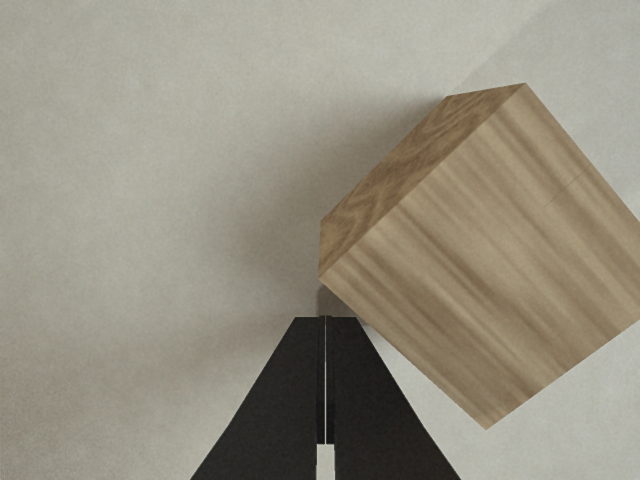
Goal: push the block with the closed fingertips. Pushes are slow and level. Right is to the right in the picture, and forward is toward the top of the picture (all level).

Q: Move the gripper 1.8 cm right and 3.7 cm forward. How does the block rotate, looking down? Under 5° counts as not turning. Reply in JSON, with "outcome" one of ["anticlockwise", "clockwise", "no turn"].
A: {"outcome": "clockwise"}

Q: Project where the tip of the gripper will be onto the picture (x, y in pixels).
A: (389, 214)
